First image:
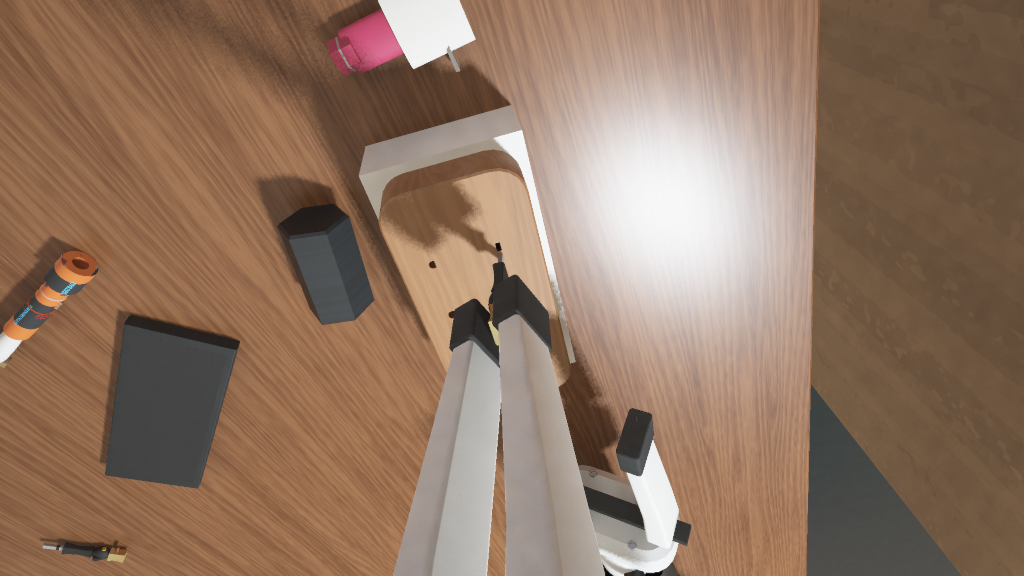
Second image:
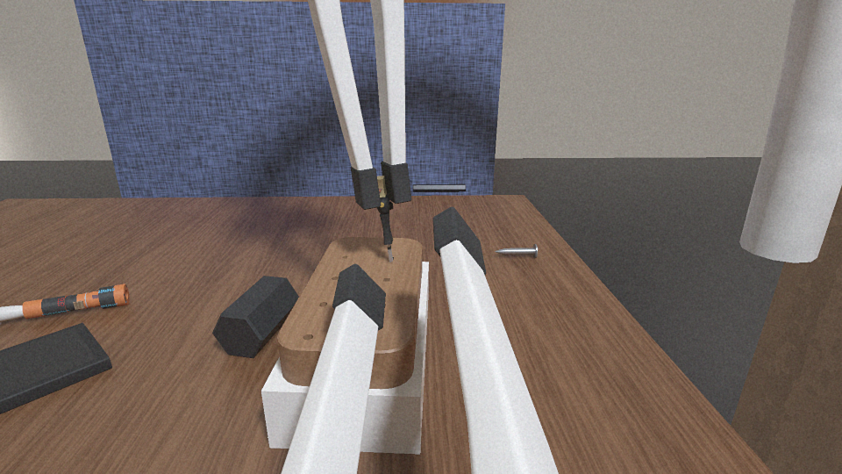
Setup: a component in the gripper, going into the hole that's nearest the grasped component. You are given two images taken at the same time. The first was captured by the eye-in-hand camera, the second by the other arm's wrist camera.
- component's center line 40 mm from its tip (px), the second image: [381, 190]
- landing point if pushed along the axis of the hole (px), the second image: [391, 261]
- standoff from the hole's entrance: 0.3 mm
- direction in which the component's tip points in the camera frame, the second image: [0.11, 0.95, 0.31]
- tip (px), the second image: [391, 261]
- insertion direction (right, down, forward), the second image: [0.00, 0.93, 0.37]
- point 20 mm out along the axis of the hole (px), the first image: [504, 276]

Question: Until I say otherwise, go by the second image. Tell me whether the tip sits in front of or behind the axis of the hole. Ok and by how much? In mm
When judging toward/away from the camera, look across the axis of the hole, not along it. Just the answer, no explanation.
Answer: in front, 4.4 mm

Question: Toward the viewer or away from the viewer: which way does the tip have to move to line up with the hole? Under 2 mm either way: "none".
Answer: away
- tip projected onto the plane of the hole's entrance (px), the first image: [501, 256]
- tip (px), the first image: [501, 256]
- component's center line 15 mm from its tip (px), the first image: [500, 277]

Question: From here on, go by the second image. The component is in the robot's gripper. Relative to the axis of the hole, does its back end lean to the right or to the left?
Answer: left

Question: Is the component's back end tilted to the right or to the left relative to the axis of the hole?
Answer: left
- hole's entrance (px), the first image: [498, 246]

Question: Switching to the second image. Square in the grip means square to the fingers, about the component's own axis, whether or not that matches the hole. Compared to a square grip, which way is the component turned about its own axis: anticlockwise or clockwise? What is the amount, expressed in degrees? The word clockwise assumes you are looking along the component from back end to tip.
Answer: Can't tell exactly from this view: somewhere between 37° clockwise and 7° clockwise. I'd look again from closer, or from another side.

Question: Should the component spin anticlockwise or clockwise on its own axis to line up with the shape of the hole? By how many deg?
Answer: Unclear from this view: somewhere between 14° clockwise and 16° anticlockwise. I'd look again from closer, or from another side.

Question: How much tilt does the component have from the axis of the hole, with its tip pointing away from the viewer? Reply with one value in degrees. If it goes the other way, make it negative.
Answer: -4
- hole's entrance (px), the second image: [391, 258]
